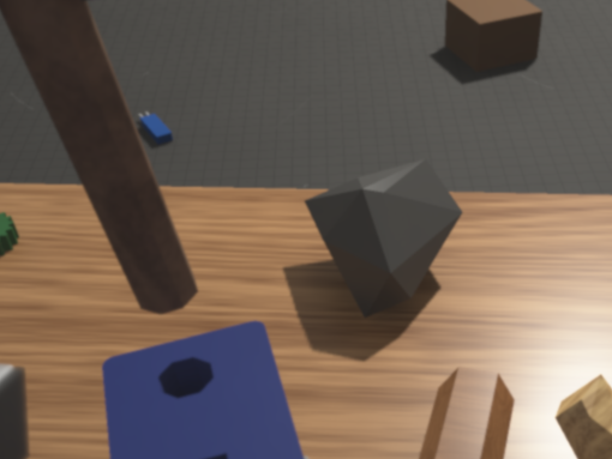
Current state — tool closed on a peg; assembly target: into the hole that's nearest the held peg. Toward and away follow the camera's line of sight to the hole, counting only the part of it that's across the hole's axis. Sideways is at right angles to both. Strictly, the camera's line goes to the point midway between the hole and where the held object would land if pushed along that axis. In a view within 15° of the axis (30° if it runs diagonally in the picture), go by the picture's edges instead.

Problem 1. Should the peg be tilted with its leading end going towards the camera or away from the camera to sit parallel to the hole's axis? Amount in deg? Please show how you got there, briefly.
If it were straight, the peg would be seen about 53° from end-on
It's seen about 53° from end-on
Its rear end leans 53 - 53 = 0°
Final answer: 0 deg

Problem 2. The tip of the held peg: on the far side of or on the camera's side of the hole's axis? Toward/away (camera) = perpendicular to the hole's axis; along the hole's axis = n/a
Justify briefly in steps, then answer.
Leading end at (169, 295), hole at (185, 377)
Gap along the axis ≈ 32.0 mm
Pushed straight in, it lands at (204, 394)
Its miss has a component of 22.4 px towards the camera
Scale that way ≈ 2.7 px/mm
Offset = 22.4 / 2.7 = 8.3 mm
Final answer: Camera's side

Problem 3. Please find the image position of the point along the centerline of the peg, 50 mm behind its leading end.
(77, 82)

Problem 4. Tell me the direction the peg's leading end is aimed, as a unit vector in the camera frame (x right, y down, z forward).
[0.12, 0.65, 0.75]
